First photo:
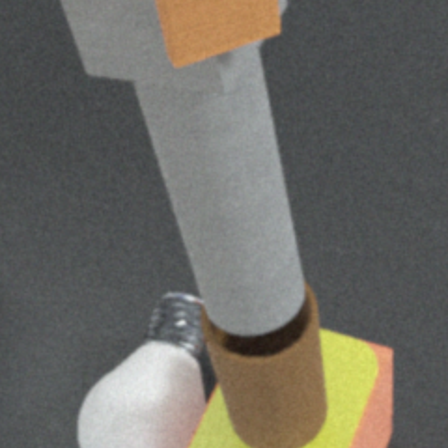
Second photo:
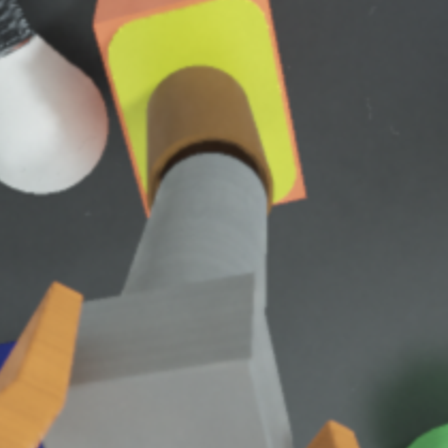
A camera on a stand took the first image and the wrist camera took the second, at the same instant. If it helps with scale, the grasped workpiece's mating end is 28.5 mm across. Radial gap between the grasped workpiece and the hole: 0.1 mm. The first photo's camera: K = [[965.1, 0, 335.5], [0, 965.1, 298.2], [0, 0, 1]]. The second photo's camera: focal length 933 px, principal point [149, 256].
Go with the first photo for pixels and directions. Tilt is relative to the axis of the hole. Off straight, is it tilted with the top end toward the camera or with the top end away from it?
Top away
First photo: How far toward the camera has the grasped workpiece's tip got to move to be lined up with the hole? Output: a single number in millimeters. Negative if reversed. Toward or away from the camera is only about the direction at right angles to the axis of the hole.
0
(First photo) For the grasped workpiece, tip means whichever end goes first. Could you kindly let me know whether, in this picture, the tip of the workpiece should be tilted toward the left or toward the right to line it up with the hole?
The tip should be tilted toward the left.
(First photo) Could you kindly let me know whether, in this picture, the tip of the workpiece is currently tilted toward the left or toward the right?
The tip is tilted toward the right.
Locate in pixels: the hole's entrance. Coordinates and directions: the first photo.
[258, 312]
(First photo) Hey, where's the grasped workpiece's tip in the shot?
[255, 299]
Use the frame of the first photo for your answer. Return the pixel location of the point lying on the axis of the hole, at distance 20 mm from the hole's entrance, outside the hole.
[250, 273]
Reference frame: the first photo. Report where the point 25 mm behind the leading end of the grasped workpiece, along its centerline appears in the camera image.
[239, 237]
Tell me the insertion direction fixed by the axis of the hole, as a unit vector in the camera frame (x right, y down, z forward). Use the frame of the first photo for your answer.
[0.04, 0.55, 0.84]
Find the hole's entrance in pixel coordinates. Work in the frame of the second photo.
[210, 193]
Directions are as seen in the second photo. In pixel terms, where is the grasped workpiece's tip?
[211, 204]
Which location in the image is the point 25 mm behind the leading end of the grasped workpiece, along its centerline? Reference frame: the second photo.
[205, 240]
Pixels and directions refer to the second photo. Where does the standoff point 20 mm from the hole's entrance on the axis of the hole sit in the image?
[215, 225]
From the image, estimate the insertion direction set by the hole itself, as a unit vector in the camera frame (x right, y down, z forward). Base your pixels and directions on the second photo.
[0.00, -0.46, 0.89]
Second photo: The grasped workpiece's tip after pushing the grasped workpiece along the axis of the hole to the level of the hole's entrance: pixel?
[209, 193]
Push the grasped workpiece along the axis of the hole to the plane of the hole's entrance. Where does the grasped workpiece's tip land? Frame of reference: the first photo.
[258, 312]
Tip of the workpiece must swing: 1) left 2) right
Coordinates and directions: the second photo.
1
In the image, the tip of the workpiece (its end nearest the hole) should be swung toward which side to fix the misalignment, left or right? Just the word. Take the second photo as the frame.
left
